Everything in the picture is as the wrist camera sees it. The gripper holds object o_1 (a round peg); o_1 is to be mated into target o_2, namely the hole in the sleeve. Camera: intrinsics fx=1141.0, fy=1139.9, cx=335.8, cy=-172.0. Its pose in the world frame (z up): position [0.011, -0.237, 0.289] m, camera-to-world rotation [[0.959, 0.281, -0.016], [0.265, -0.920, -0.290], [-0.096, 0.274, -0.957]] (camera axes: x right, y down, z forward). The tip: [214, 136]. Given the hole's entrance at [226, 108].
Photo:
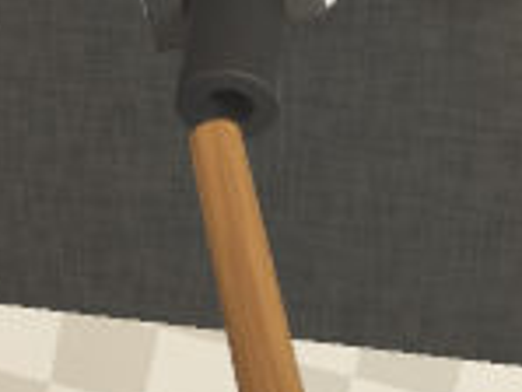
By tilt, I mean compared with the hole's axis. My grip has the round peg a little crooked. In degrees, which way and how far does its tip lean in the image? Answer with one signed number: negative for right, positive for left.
15.2°

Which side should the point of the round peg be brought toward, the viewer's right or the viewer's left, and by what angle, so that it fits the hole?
The viewer's right, 15.2°

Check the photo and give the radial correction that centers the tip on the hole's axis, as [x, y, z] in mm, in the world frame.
[1.6, -3.3, -1.4]

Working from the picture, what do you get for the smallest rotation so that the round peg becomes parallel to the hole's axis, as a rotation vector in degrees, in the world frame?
[3, -14, -5]

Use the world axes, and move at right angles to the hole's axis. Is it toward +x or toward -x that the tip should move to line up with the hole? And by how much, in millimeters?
2 mm +x

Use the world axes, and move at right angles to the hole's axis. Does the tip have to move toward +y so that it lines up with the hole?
No

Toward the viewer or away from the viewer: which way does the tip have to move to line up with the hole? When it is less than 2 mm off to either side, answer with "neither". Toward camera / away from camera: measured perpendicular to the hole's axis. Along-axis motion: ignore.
Away

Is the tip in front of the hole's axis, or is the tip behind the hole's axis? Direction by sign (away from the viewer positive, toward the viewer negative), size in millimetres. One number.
-4

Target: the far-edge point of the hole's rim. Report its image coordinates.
[224, 125]

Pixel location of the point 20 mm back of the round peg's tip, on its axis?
[243, 266]

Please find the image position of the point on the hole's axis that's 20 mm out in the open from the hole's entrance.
[213, 232]

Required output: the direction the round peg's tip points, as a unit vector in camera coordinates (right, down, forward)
[-0.26, -0.57, 0.78]

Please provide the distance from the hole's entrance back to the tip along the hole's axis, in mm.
8

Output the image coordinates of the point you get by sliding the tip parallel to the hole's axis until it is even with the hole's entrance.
[219, 89]

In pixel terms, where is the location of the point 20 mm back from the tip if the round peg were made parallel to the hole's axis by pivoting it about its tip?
[198, 271]
